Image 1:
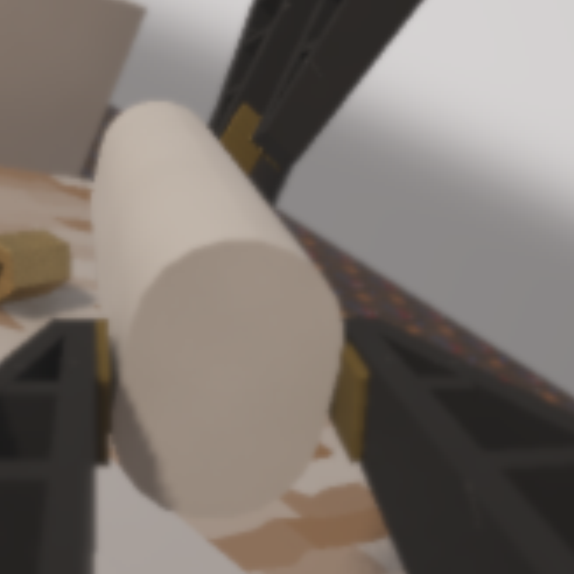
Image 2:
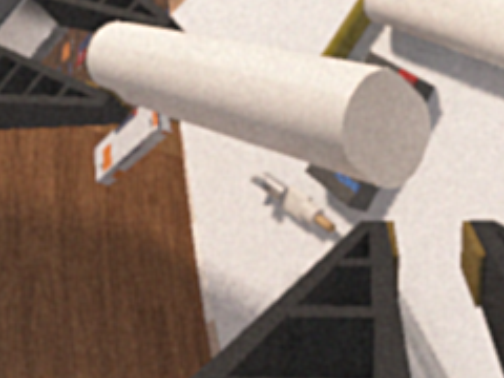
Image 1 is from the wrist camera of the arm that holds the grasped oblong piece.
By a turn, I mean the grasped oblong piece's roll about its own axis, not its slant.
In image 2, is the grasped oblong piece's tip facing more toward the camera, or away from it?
Toward

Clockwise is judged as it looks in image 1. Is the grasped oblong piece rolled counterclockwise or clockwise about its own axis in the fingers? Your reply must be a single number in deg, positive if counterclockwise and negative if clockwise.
-11
